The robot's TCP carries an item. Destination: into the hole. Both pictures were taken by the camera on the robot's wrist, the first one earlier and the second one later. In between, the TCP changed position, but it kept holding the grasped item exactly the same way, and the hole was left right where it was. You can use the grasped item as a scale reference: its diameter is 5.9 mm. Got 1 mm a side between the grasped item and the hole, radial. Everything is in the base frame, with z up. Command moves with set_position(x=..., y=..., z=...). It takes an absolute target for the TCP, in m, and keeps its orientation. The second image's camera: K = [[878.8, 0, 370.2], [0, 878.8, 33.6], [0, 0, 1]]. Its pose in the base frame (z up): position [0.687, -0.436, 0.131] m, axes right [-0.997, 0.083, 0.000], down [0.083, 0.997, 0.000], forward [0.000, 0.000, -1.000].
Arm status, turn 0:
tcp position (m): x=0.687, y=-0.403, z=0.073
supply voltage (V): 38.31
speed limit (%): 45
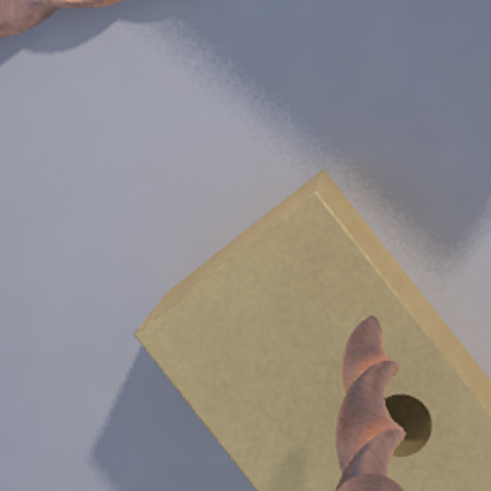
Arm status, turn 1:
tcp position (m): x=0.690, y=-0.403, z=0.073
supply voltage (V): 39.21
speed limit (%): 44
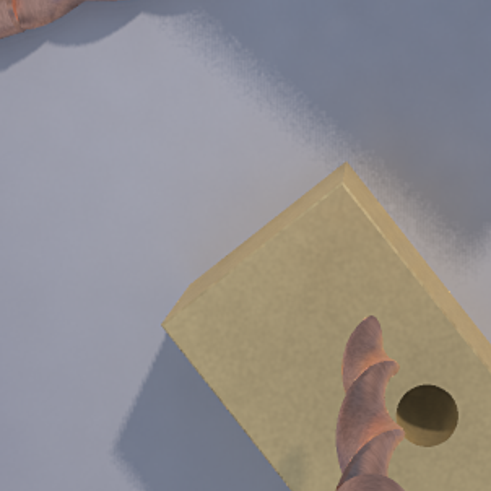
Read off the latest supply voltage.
39.21 V

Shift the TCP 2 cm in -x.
set_position(x=0.670, y=-0.403, z=0.073)

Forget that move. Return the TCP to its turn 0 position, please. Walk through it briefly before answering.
Now at x=0.690, y=-0.403, z=0.073
Move by x=-0.003, y=0.000, z=0.000
x: 0.690 - 0.003 = 0.687
y: -0.403 + 0.000 = -0.403
z: 0.073 + 0.000 = 0.073
=> set_position(x=0.687, y=-0.403, z=0.073)
